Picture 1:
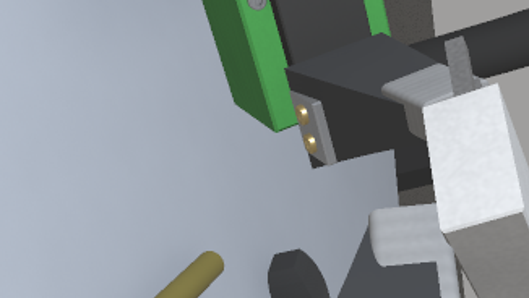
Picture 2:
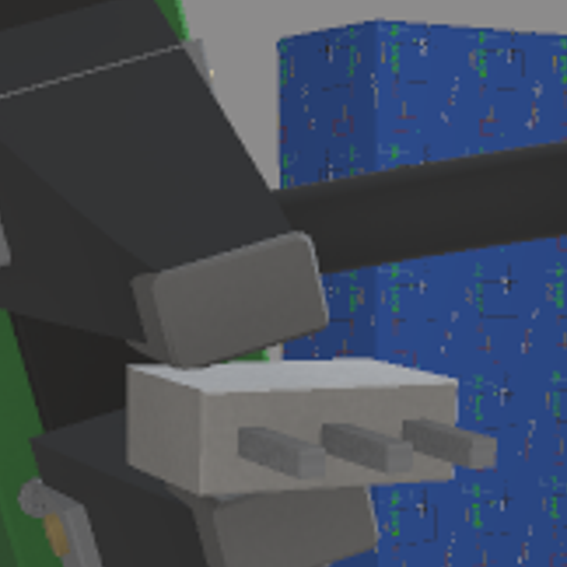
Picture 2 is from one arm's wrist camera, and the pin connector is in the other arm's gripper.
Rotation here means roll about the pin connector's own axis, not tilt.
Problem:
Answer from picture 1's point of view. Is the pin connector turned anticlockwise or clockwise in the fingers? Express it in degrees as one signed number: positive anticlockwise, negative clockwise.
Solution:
15.7

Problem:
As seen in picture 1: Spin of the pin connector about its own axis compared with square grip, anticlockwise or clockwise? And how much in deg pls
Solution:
15.7 degrees anticlockwise

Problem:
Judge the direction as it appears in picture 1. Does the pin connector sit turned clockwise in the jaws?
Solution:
no
